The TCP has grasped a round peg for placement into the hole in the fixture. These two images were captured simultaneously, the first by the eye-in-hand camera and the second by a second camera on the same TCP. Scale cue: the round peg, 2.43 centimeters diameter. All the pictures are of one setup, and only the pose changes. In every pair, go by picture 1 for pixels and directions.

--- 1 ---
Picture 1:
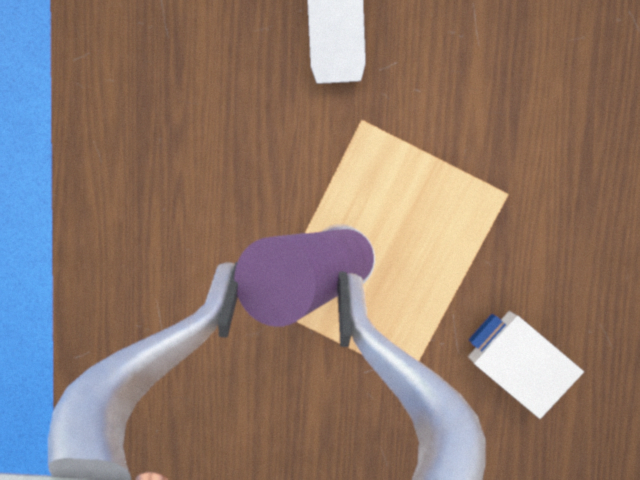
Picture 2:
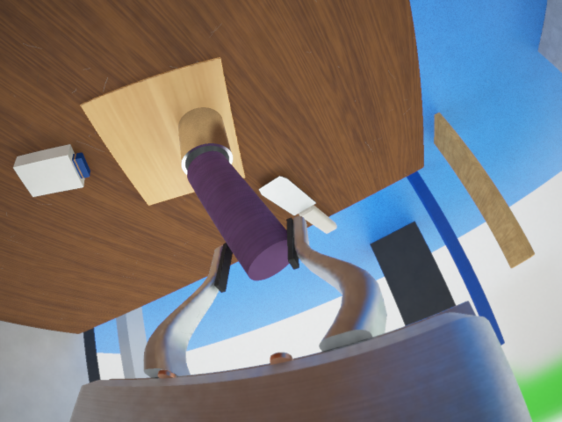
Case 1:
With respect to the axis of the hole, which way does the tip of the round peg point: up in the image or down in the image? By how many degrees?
Down, 1 degree

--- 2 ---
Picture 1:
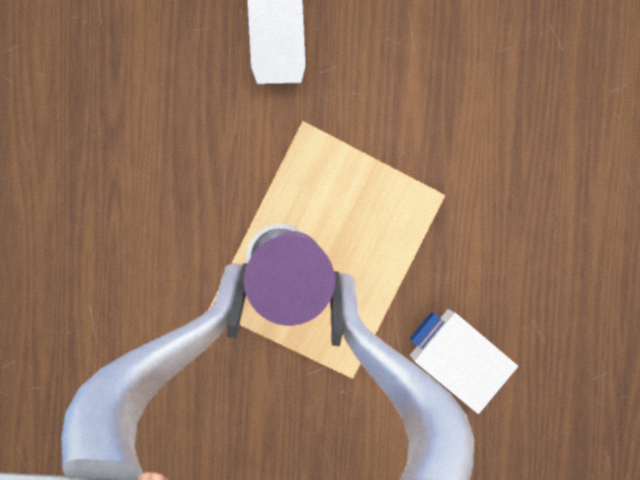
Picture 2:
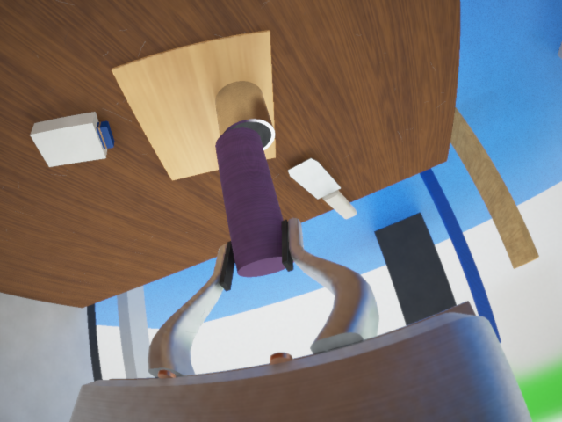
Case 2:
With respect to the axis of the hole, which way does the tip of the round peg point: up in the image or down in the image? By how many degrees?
0 degrees

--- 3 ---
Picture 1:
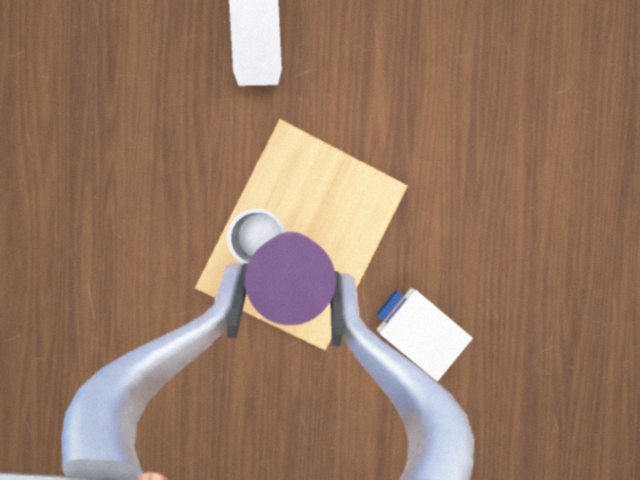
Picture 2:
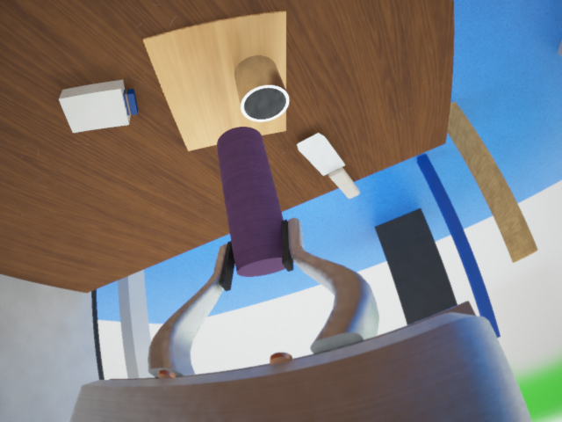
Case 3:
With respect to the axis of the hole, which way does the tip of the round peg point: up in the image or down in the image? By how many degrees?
0 degrees

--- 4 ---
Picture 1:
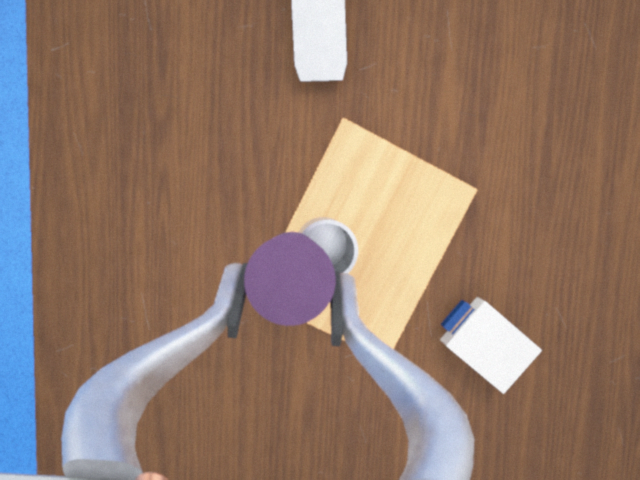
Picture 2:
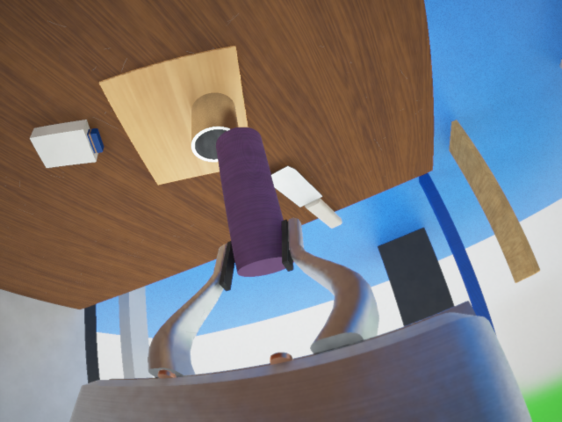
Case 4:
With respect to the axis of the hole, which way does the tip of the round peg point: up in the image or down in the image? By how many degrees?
Down, 4 degrees

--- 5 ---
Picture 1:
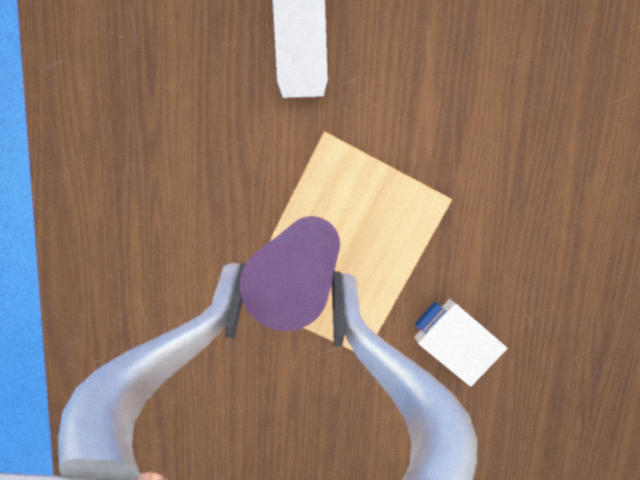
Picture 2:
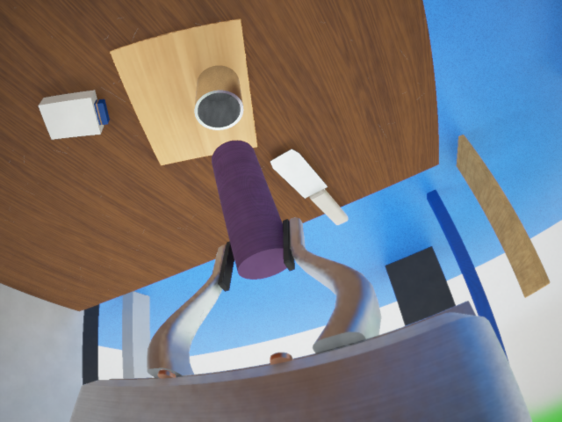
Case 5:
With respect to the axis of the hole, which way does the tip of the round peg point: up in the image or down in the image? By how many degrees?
Down, 1 degree
